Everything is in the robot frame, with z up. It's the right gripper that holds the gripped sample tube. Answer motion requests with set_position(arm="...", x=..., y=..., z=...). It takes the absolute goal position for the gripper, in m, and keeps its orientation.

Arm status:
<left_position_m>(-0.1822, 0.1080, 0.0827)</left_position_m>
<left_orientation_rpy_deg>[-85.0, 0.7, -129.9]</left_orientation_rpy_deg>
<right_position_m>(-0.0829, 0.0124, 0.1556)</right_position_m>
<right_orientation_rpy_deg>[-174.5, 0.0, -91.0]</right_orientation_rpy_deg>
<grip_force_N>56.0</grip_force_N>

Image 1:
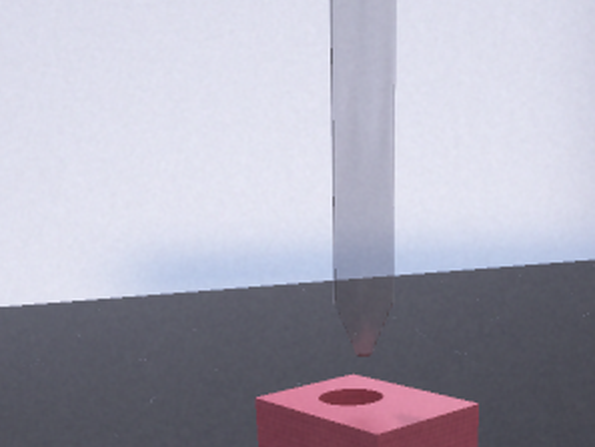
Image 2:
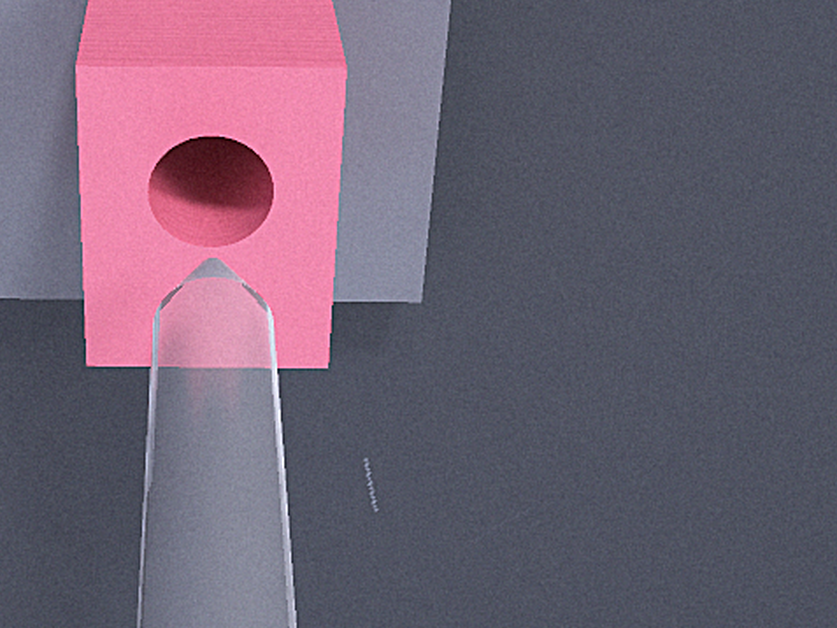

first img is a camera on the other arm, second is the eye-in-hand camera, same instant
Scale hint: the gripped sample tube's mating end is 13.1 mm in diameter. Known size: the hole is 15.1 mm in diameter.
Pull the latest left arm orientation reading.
[-85.0, 0.7, -129.9]
